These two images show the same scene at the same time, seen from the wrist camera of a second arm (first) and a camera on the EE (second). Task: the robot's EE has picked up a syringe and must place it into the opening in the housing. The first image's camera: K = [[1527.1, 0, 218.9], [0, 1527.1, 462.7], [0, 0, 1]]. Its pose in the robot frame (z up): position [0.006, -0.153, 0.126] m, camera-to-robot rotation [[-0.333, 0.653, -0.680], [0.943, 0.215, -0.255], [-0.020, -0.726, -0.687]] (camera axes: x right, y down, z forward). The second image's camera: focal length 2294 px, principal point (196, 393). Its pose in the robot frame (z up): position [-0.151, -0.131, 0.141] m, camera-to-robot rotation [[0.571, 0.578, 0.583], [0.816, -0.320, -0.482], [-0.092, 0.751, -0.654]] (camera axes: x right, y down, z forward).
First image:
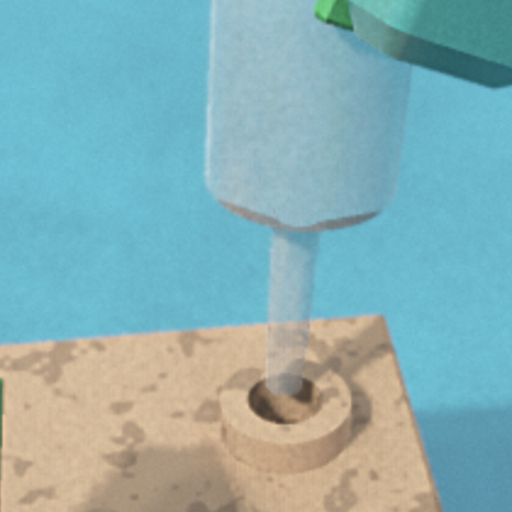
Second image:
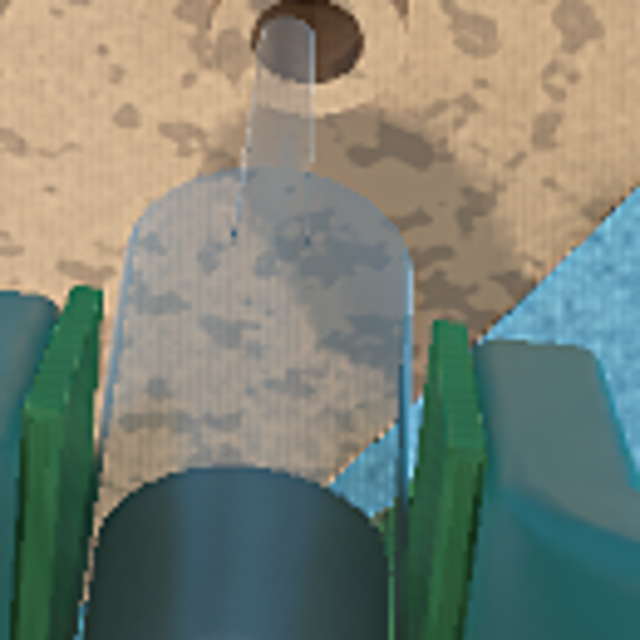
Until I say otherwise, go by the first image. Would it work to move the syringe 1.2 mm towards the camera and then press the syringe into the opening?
Not yet. Swing the syringe's tail end 3° left, pivoting on its tip. Then make that move, and slide it straight in.
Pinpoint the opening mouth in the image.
(285, 399)
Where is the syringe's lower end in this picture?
(283, 384)
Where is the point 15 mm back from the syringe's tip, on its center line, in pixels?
(296, 231)
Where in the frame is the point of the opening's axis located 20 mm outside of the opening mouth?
(288, 194)
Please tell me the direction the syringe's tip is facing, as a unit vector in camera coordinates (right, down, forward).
[-0.04, 0.74, 0.67]
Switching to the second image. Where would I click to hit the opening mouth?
(307, 41)
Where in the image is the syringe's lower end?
(287, 39)
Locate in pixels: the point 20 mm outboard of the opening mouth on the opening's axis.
(283, 303)
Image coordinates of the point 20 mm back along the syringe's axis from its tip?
(266, 284)
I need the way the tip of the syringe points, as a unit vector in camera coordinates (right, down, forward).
[0.08, -0.71, 0.70]
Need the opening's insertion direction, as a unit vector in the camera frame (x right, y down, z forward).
[0.09, -0.75, 0.65]
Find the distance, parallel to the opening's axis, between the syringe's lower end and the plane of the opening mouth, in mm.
0.6 mm
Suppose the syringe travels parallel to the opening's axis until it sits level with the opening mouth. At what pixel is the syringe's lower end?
(288, 32)
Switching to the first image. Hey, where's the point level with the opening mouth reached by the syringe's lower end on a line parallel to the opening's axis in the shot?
(283, 389)
